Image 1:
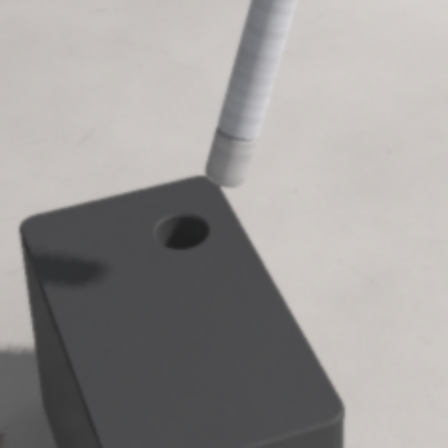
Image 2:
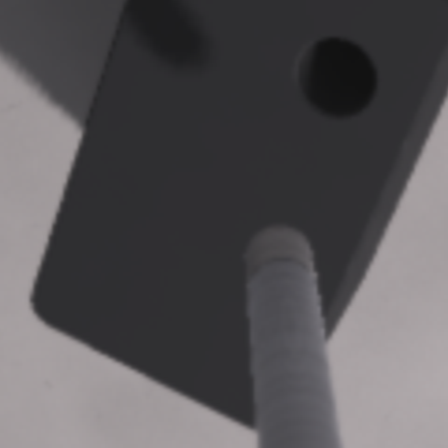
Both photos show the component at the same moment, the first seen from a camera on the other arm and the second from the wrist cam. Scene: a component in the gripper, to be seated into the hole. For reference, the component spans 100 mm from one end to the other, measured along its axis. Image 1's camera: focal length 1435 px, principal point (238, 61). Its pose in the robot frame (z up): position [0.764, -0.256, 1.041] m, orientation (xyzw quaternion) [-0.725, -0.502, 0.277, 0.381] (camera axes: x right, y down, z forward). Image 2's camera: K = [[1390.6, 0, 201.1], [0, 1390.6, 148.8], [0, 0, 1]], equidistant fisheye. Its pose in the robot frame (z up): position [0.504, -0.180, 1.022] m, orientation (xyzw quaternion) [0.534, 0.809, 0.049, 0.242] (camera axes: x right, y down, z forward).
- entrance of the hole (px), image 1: (181, 230)
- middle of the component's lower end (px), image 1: (223, 180)
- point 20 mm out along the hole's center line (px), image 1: (176, 145)
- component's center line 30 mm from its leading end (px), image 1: (268, 21)
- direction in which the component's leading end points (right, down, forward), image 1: [-0.25, 0.90, 0.35]
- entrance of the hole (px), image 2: (335, 77)
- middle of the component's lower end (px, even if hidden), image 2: (277, 251)
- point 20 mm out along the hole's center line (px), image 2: (288, 130)
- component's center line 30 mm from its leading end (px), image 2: (293, 390)
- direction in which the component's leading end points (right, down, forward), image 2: [0.00, -0.36, 0.93]
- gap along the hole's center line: 2.10 cm
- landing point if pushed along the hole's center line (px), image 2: (326, 184)
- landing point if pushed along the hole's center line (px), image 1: (226, 271)
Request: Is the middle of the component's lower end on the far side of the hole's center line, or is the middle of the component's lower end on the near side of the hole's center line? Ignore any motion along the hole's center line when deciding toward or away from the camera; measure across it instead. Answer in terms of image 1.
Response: near side
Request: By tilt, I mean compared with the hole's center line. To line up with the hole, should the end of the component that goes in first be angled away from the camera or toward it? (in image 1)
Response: away
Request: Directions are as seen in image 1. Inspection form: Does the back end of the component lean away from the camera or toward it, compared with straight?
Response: The back end leans 11.9° away from the camera.
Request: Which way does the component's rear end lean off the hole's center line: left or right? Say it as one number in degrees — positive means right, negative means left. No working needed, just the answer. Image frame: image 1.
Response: 16.0
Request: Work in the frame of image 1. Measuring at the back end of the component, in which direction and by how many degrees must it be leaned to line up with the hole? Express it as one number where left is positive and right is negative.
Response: +16.0°
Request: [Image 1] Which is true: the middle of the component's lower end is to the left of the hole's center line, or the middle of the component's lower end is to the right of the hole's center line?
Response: right
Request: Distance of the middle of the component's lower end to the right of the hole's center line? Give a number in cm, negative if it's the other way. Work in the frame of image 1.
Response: 0.80
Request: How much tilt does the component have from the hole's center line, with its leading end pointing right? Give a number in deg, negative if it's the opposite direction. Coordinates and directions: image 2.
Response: -19.9
